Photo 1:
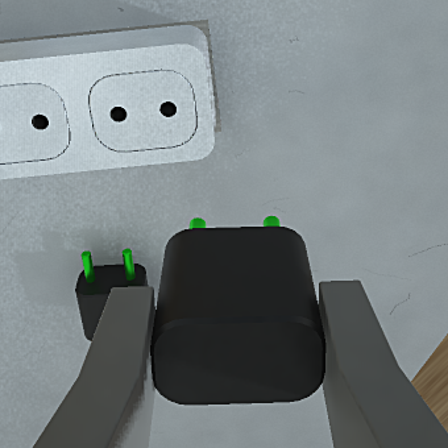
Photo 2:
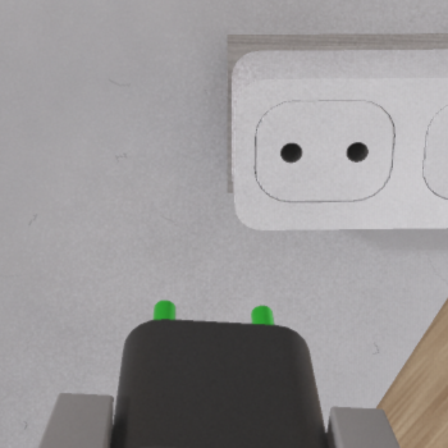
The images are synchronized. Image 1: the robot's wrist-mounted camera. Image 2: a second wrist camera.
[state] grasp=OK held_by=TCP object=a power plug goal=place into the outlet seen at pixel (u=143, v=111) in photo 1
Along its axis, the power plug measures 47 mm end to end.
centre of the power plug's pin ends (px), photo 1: [234, 222]
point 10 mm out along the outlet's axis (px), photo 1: [139, 122]
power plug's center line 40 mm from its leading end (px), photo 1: [237, 338]
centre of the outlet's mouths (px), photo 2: [324, 152]
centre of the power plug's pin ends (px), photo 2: [213, 310]
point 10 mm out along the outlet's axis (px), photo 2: [329, 167]
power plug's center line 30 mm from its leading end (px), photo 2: [216, 422]
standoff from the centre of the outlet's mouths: 77 mm
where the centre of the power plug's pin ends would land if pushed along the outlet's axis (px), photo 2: [208, 148]
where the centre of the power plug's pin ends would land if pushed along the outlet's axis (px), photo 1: [231, 107]
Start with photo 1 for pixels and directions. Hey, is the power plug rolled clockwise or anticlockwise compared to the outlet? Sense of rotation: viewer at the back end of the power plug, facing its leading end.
clockwise
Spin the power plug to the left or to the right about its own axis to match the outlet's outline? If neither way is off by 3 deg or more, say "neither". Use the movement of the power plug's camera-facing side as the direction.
left
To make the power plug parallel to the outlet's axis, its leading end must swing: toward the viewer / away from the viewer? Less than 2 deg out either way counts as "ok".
ok
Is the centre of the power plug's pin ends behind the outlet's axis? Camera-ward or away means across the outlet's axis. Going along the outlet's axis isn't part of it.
no
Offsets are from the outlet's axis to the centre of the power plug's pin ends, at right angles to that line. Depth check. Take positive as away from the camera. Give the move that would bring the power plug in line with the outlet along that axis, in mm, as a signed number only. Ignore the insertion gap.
+7
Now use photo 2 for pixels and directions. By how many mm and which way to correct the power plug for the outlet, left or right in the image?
32 mm right
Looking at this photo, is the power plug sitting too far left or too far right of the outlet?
It's sitting too far left.
